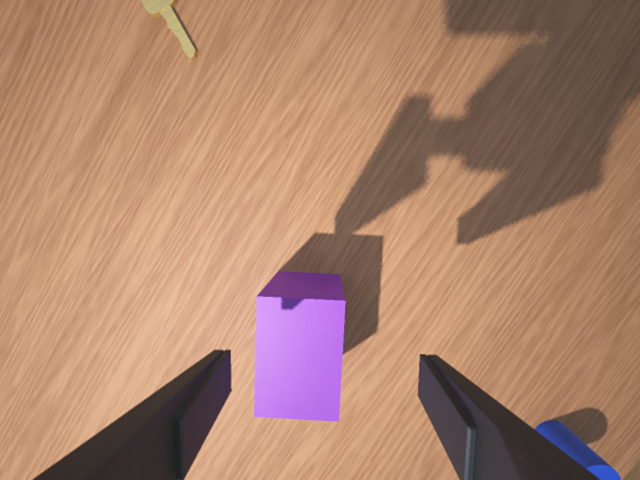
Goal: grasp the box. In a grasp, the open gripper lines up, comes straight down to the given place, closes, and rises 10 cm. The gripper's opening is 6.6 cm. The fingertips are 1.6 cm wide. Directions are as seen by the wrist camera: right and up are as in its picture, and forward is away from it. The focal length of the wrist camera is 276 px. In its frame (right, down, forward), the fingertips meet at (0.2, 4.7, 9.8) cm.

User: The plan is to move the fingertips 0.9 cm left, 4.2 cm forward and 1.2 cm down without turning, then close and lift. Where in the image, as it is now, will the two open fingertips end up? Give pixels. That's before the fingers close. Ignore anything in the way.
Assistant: (241, 354) and (371, 358)

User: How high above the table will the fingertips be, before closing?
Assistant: 5.5 cm

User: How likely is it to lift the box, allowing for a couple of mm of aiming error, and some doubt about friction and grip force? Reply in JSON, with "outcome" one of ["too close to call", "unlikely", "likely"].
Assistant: {"outcome": "likely"}

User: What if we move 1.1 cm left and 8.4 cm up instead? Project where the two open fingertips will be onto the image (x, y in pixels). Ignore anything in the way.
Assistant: (199, 135) and (385, 136)

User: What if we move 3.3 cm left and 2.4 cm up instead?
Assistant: (138, 301) and (323, 305)

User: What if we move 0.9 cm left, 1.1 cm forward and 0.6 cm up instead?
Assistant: (216, 341) and (384, 344)

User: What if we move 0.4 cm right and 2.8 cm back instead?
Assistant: (214, 420) and (474, 427)

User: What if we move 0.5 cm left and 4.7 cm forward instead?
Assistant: (250, 327) and (375, 330)

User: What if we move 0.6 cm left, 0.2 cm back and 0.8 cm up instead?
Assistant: (212, 349) and (402, 353)

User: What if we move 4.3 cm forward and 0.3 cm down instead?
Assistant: (258, 335) and (388, 338)

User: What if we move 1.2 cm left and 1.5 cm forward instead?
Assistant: (214, 353) and (376, 357)
